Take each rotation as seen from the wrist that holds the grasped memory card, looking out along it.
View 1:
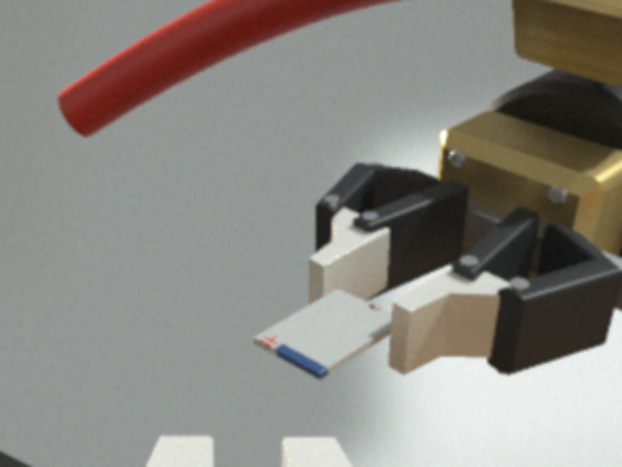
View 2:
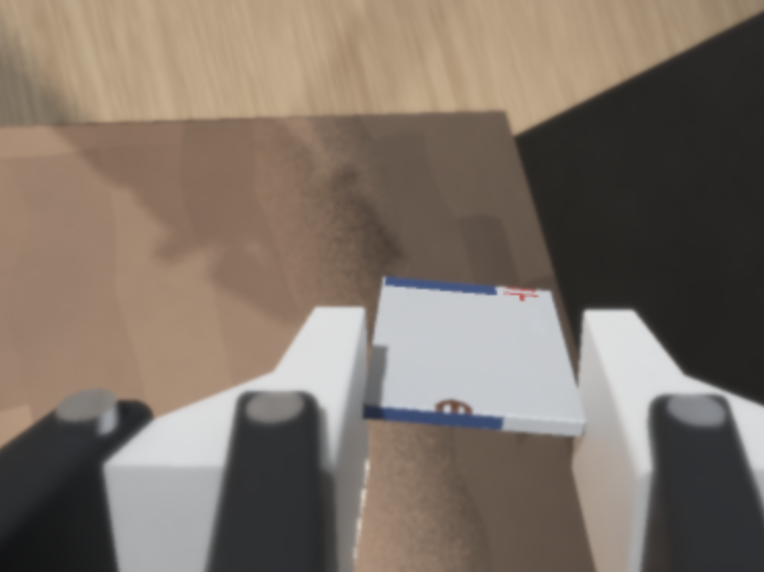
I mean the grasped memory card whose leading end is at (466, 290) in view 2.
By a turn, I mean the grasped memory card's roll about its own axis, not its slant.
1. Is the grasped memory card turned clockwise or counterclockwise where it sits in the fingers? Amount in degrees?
5° clockwise
